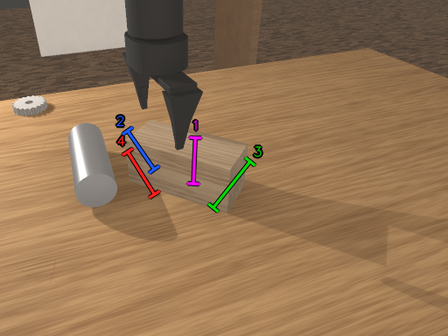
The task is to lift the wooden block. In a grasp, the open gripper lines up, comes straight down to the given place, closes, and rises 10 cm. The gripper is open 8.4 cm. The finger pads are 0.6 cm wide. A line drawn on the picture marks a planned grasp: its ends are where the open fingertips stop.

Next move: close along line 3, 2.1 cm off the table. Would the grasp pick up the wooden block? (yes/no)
yes
